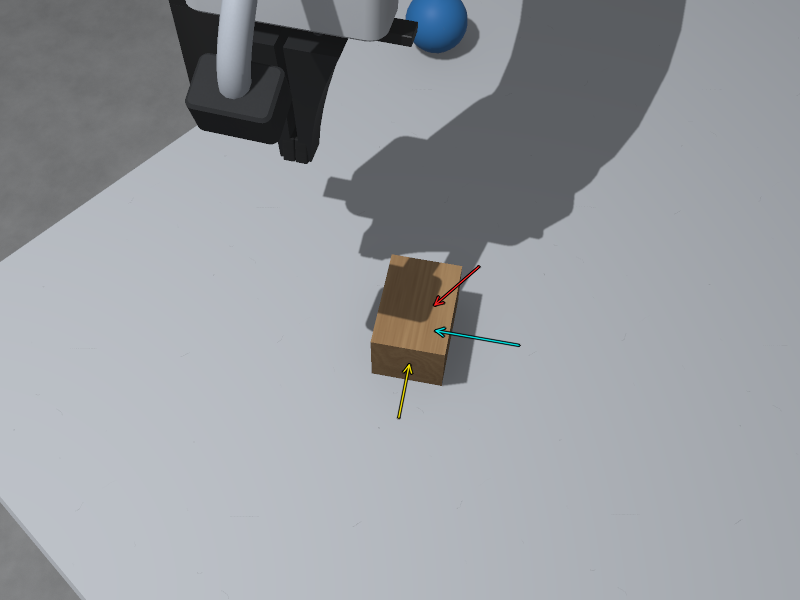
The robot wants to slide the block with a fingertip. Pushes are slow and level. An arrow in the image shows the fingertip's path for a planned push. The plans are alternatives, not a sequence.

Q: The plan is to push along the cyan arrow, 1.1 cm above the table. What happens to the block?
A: It slides along with almost no turn.

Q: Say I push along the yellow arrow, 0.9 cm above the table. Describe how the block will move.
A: It slides along with almost no turn.

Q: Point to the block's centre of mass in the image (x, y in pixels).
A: (416, 320)
